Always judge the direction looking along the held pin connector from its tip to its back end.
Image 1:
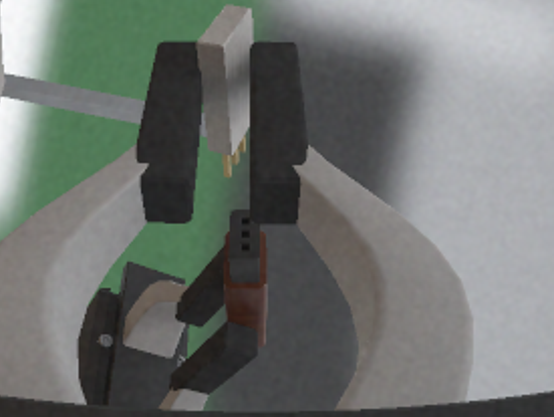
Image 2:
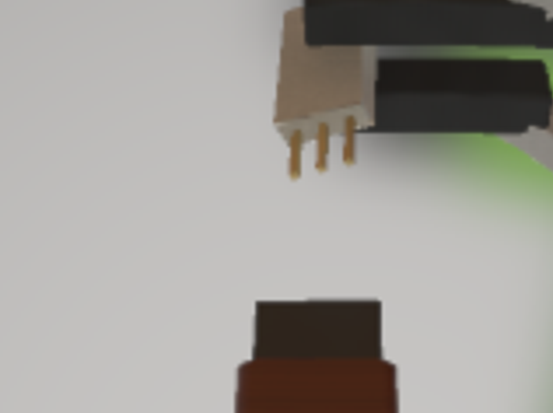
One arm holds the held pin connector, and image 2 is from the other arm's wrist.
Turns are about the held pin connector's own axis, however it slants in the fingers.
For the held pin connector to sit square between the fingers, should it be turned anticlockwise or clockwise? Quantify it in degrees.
21° clockwise
